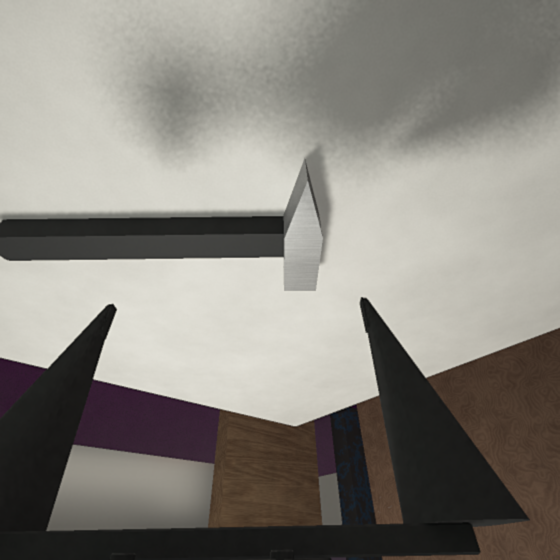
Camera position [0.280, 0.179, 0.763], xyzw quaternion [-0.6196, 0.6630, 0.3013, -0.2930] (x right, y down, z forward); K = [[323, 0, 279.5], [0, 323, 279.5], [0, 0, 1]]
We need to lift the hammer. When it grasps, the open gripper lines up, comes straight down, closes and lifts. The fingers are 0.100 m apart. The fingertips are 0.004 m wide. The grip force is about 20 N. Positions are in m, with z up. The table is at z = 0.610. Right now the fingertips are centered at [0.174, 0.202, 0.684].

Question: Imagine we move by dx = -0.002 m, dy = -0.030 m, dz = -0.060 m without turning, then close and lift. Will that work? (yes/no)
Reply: yes

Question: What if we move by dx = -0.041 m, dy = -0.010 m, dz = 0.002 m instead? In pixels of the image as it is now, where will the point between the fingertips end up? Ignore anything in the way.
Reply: [269, 353]

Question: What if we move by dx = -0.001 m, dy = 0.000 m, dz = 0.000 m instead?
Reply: [237, 304]
